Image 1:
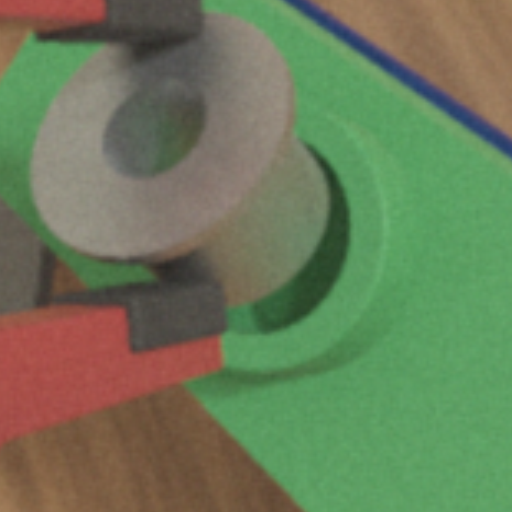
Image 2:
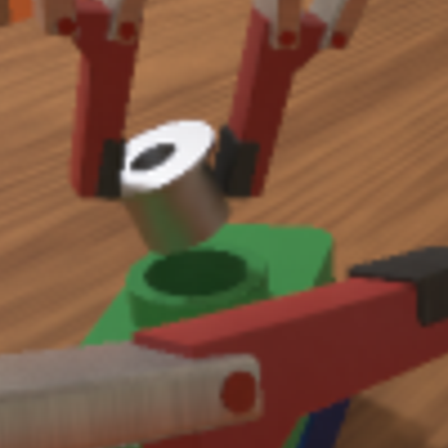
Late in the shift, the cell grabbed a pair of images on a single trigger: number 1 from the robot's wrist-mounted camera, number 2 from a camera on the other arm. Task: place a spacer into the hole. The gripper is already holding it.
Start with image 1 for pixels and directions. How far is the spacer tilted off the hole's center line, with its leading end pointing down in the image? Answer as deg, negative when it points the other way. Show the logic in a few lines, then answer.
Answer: Leading end at [235, 218]
20 mm back along its center line: [162, 138]
If it were straight, that would be at [149, 194]
The difference has a component of 58.1 px up in the image
At about 8.47 px/mm, that's 58.1 / 8.47 = 6.9 mm
Its tail end leans asin(6.9 / 20) = 20° that way, so its leading end points down in the image
So: 20
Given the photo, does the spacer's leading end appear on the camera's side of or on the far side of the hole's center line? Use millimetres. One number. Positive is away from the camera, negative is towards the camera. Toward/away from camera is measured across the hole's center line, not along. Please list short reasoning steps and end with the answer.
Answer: Image 1: leading end at [235, 218], hole at [254, 230]
Image 2: leading end at [188, 225], hole at [196, 272]
Let g be the gap along the axis, d the offset away from image 1's camera, and s the offset downward in image 1
s ≈ -0.9 mm
In image 1 it looks 2.7 mm out along the axis: 0.5 g + 0.87 d = 2.7
In image 2 it looks 12.7 mm out along the axis: 0.9 g - 0.44 d + 0.03 s = 12.7
Solving: g = 12.2 mm, d = -3.9 mm
So: -3.9
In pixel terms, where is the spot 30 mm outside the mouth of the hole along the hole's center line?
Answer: [131, 196]
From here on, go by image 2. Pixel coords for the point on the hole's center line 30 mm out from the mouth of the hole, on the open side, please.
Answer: [187, 168]
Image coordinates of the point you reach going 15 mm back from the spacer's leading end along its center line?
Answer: [164, 180]
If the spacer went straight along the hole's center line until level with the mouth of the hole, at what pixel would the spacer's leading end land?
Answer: [192, 266]
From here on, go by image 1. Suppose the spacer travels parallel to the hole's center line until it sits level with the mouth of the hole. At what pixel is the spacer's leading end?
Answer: [280, 231]
